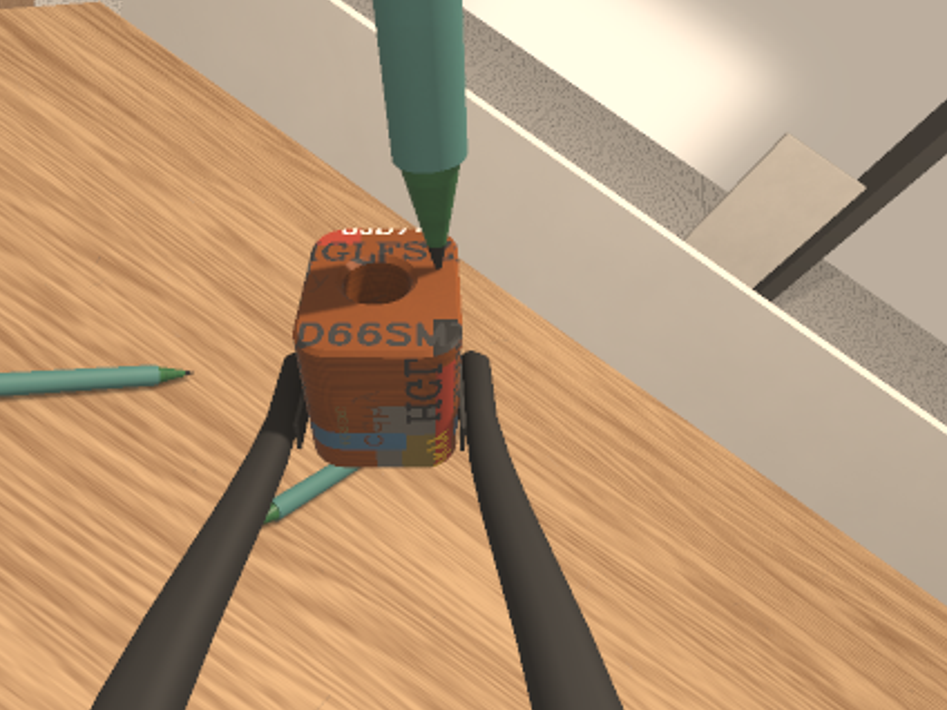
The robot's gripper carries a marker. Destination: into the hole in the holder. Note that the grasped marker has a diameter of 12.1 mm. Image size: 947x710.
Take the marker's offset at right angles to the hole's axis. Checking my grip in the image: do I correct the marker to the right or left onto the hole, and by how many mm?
Left, 11 mm
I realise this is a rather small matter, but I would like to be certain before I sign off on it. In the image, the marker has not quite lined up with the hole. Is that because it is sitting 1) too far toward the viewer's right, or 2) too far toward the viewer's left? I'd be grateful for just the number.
1
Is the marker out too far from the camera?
Yes
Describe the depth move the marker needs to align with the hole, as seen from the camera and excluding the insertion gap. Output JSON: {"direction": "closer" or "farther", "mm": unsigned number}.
{"direction": "closer", "mm": 2}
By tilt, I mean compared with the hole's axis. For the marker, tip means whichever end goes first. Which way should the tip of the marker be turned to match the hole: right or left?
Left
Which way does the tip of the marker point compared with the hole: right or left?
Right
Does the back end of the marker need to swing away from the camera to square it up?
No
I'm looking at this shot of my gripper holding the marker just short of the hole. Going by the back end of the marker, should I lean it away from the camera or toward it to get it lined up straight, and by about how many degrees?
Toward the camera, 1.8°
